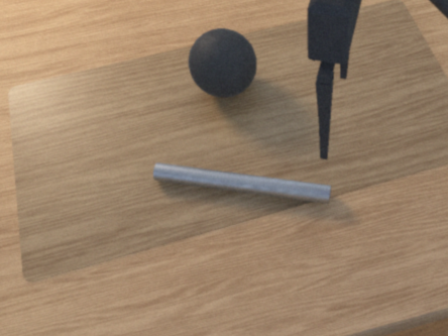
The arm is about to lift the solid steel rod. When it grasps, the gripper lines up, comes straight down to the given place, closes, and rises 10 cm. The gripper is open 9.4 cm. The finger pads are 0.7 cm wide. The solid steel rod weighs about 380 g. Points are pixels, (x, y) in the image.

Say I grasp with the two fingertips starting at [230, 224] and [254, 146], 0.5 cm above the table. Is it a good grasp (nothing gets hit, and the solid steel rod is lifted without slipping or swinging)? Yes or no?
Yes
